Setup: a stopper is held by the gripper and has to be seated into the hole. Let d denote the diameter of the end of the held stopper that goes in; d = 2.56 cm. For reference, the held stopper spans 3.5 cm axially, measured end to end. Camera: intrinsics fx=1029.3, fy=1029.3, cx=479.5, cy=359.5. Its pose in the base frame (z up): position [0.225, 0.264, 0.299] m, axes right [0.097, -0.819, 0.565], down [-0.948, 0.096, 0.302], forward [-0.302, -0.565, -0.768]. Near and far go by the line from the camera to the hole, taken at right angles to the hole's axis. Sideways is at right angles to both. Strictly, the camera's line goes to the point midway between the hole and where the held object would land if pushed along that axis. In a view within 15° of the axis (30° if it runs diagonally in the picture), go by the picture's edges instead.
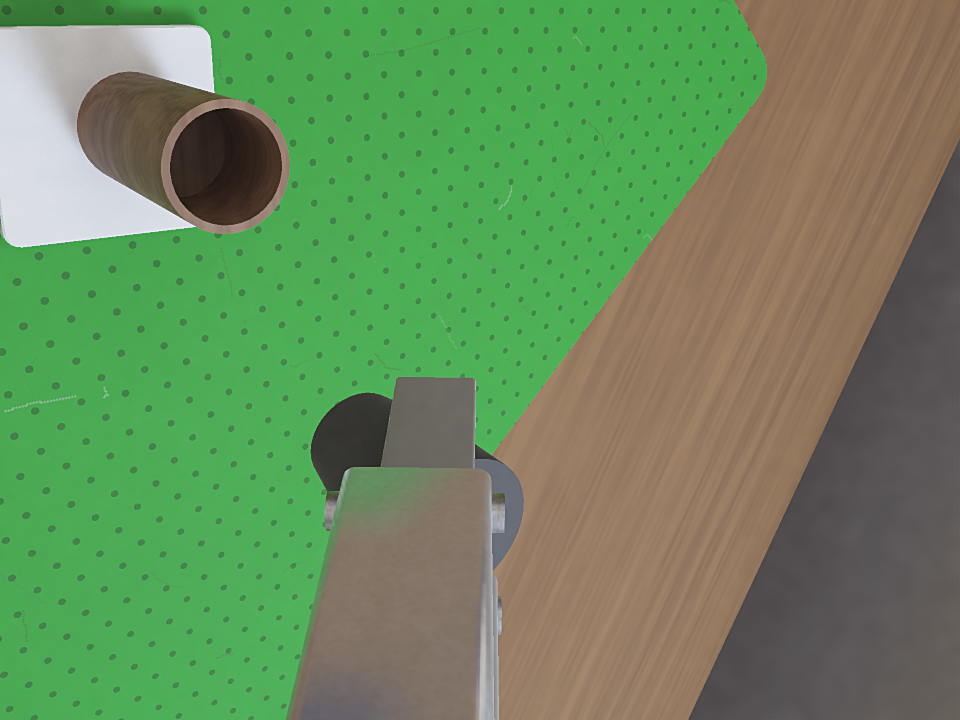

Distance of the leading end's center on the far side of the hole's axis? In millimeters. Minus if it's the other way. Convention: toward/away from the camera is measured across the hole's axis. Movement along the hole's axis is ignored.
22.1
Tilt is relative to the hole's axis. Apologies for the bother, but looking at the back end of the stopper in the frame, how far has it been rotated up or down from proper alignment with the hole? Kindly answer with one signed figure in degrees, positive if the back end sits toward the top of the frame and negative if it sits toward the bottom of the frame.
-4°
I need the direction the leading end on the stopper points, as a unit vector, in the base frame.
[0.09, 0.02, -1.00]
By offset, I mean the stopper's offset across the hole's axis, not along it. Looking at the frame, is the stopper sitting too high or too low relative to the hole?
Too low
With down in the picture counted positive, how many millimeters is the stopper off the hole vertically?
34.4 mm
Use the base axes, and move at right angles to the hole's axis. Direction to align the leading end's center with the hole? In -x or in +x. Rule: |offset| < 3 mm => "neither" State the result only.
+x
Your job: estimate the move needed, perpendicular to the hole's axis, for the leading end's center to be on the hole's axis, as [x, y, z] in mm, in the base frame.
[40.8, 0.8, 0.0]
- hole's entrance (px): (227, 167)
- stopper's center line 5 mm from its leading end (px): (369, 451)
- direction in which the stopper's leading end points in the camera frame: [-0.57, -0.39, 0.73]
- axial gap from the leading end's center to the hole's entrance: 65.5 mm
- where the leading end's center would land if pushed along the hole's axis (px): (226, 339)
